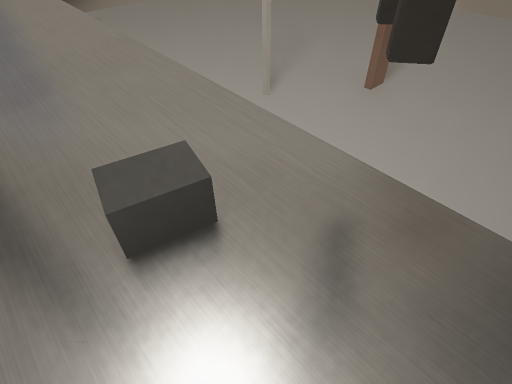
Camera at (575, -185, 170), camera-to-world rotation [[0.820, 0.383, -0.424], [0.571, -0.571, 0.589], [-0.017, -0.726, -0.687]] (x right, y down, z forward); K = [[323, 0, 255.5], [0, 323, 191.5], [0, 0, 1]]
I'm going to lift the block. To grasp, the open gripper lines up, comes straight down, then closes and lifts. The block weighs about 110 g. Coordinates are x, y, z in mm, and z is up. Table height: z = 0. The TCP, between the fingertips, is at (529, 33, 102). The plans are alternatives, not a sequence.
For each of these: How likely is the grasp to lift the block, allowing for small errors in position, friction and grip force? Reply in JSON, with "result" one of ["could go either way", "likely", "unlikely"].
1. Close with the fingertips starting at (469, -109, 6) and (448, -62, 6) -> {"result": "unlikely"}
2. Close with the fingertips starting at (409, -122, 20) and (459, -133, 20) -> {"result": "unlikely"}
